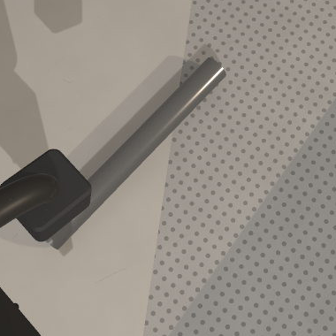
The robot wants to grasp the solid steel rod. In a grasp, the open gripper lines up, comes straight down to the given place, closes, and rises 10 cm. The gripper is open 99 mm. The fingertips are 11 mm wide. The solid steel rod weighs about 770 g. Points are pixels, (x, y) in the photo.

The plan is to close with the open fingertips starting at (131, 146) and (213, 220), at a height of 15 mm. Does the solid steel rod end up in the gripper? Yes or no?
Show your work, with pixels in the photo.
Way in: a finger hits the solid steel rod at (125, 148).
Answer: No
